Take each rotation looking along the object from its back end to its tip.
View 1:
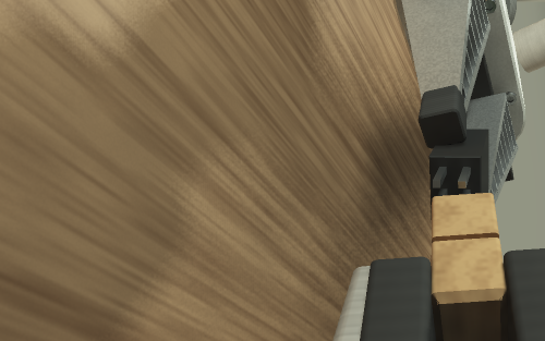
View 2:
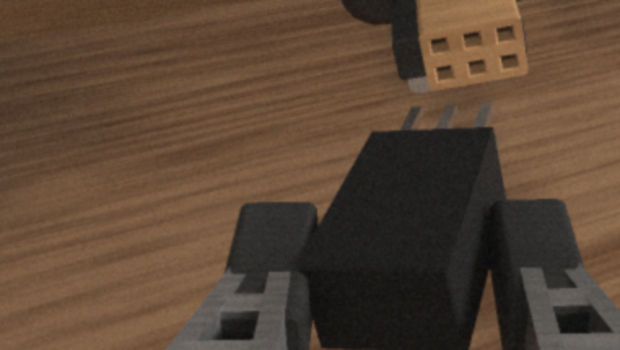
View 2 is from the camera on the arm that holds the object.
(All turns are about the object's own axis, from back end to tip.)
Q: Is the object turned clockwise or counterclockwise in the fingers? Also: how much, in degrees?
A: 12 degrees counterclockwise
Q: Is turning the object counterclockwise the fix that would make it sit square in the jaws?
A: No
